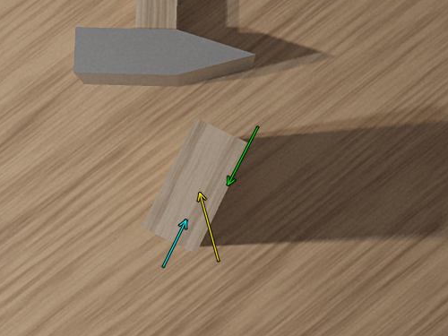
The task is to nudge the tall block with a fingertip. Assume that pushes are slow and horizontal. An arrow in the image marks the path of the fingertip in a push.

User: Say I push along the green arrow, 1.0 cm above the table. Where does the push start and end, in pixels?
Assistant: From (257, 127) to (228, 184)

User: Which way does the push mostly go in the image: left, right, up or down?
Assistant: down

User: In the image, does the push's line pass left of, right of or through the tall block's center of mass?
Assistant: Right of it

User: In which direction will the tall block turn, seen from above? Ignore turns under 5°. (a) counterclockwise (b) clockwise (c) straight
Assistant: b
